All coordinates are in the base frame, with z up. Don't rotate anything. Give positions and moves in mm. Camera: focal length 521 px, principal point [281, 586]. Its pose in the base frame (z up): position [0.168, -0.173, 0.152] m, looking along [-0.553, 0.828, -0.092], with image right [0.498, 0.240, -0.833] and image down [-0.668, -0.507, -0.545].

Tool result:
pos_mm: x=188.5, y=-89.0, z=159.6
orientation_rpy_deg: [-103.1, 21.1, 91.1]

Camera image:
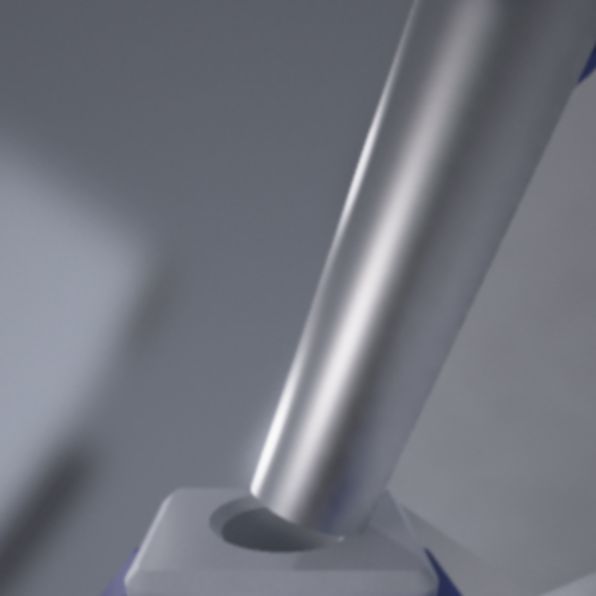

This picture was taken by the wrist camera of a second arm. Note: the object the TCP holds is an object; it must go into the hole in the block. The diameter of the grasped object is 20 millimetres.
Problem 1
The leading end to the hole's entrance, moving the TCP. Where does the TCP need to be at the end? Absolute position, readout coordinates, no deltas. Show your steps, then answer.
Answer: Now at x=188.5, y=-89.0, z=159.6
Move by x=-5.8, y=1.7, z=2.5
x: 188.5 - 5.8 = 182.7
y: -89.0 + 1.7 = -87.3
z: 159.6 + 2.5 = 162.1
Answer: x=182.7, y=-87.3, z=162.1
